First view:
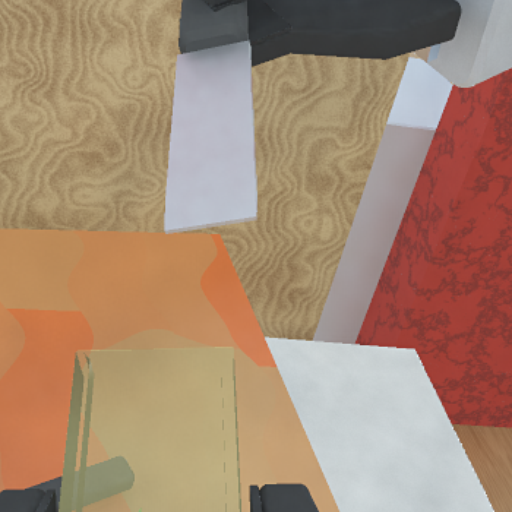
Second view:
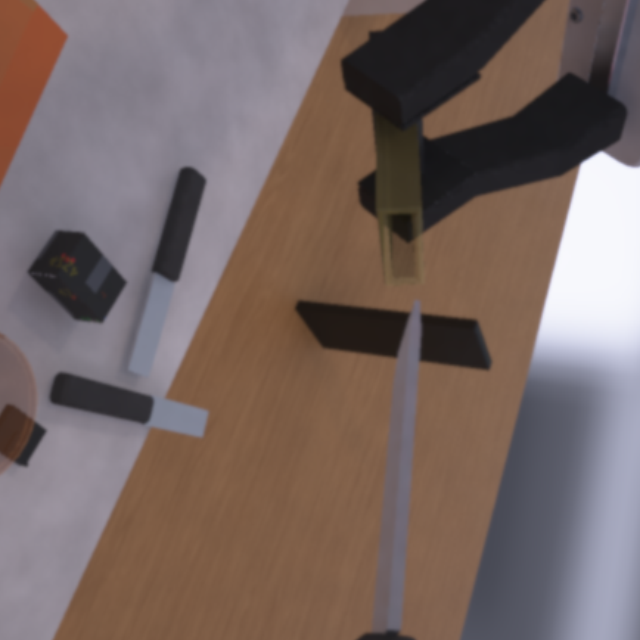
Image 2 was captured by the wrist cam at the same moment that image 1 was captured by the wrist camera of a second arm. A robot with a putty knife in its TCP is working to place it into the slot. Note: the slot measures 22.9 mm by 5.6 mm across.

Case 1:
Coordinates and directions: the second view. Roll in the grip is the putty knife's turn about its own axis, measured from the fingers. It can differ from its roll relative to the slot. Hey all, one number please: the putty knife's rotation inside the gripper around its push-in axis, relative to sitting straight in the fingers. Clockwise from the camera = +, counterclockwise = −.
12.8°

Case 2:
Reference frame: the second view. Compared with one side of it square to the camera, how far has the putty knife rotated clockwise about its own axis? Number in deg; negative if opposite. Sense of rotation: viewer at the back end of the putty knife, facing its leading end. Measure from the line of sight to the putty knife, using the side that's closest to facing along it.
+7.8

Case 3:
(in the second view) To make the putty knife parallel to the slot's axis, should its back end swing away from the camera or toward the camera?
Away

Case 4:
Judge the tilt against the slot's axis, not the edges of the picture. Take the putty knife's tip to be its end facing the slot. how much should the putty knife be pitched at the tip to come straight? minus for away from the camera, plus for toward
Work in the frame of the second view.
+1.8°

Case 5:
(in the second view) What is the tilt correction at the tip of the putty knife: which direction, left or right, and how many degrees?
Left, 5.2°

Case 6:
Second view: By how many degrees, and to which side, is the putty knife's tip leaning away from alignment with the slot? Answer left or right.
5.2 degrees, right

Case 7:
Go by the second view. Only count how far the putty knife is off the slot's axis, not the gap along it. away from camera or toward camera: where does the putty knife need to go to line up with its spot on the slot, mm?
away from camera, 10.2 mm

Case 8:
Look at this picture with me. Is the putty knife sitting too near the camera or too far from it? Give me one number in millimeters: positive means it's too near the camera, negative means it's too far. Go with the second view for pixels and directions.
+10.2 mm

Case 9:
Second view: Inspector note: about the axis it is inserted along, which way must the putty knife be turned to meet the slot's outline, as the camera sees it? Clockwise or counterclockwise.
counterclockwise

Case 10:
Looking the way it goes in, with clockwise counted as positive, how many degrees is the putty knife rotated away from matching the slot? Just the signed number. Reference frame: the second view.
+12.7
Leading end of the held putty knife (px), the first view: (210,225)
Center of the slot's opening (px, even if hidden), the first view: (156,361)
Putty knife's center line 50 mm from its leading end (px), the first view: (213,79)
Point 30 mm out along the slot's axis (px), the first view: (160,227)
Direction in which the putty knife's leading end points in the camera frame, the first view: [-0.03, 0.70, -0.72]
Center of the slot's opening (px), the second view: (401,250)
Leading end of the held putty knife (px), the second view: (408,328)
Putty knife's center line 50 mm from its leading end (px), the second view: (390,567)
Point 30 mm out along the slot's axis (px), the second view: (405,358)
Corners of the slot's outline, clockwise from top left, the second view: (386,216), (412,215), (415,279), (392,280)
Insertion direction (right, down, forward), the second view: [-0.03, -0.87, 0.49]
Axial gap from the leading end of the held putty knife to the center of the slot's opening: 29.3 mm
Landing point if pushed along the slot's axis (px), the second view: (405,220)
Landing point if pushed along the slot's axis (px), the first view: (213,356)

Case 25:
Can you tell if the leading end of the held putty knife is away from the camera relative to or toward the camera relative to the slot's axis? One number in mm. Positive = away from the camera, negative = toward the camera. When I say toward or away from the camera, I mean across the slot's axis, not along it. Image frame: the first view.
-1.6

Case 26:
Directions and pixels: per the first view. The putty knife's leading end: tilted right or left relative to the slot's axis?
Left
